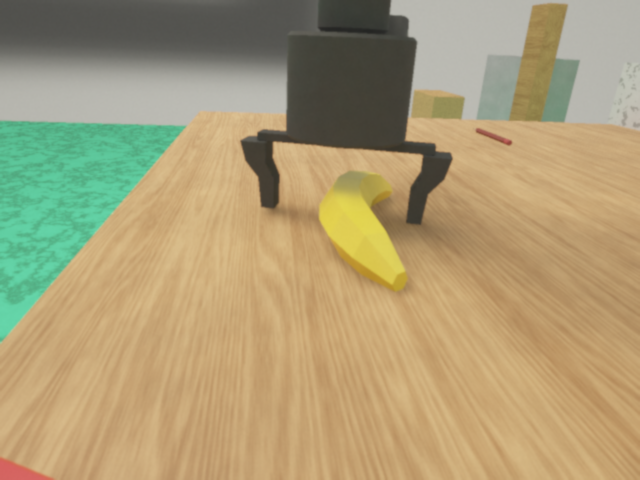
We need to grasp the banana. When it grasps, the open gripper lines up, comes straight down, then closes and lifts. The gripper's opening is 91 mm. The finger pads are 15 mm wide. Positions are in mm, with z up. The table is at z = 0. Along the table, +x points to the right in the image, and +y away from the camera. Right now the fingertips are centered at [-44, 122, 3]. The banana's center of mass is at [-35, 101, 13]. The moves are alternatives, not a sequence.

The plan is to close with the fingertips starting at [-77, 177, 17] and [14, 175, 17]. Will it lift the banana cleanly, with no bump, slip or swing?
No

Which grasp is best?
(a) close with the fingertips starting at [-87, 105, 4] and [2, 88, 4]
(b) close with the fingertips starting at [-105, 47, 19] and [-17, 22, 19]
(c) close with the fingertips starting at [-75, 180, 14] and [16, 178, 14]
(a)

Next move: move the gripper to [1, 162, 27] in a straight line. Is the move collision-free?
Yes.

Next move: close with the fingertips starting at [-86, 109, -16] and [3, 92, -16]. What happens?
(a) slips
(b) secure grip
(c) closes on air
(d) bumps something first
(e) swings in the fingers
d

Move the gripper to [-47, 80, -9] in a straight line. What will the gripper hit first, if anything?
The table

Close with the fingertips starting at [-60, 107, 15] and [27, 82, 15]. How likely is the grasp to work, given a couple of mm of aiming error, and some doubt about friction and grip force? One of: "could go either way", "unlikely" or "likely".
could go either way
